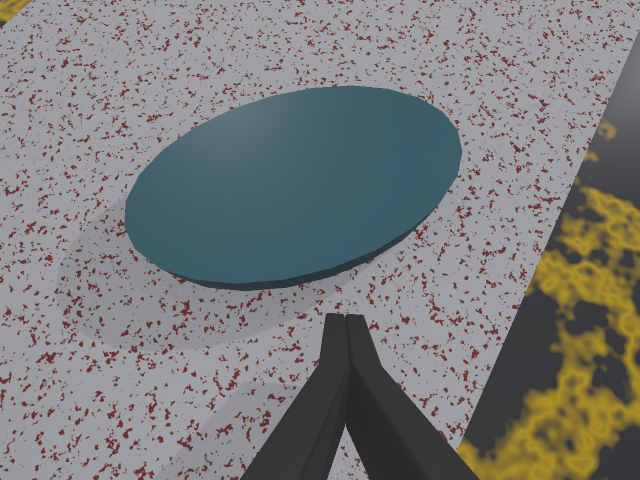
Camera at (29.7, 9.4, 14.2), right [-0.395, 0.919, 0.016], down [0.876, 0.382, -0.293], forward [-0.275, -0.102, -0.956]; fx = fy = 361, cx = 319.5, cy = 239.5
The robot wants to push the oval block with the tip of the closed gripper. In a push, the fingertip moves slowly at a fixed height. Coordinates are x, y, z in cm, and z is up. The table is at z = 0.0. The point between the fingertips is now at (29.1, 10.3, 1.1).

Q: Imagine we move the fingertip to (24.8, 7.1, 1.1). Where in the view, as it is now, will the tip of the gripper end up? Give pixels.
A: (308, 205)

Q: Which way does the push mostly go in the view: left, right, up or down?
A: up

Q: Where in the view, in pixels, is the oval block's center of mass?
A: (300, 185)

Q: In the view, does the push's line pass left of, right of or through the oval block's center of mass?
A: Through it

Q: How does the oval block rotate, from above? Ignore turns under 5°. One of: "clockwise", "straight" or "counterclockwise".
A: straight

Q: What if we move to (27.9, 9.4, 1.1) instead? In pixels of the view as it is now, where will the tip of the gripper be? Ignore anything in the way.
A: (332, 302)
